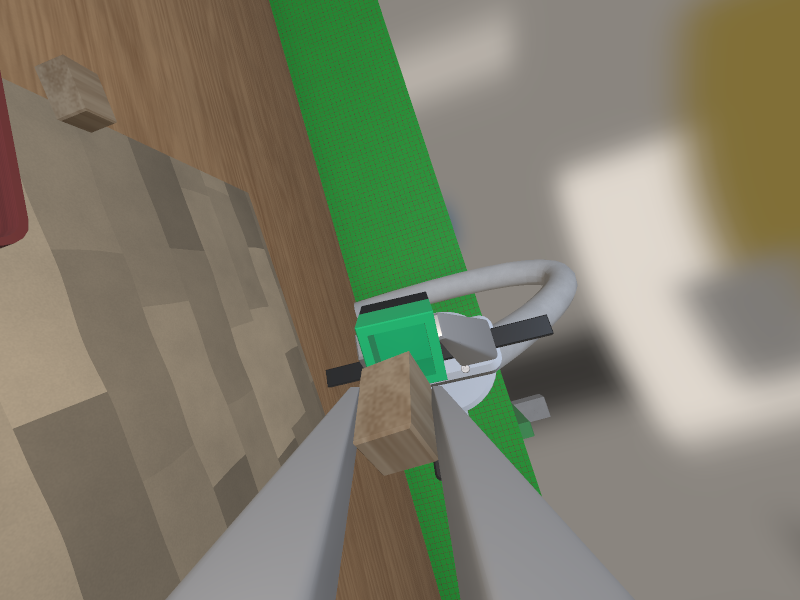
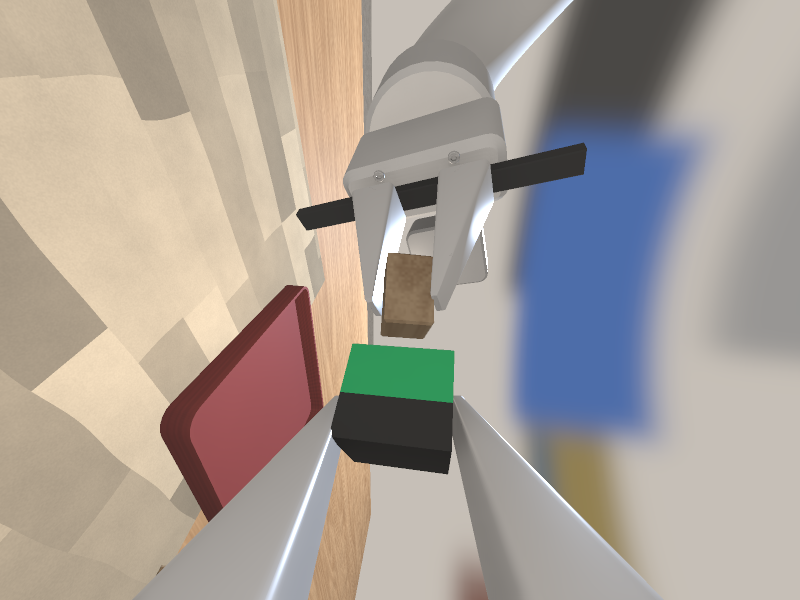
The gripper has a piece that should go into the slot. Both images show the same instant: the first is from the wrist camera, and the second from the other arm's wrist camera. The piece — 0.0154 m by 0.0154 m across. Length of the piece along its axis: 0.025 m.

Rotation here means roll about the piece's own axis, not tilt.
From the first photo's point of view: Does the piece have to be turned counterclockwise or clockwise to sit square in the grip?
Clockwise

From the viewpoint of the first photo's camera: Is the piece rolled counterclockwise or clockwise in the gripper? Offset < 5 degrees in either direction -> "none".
Counterclockwise
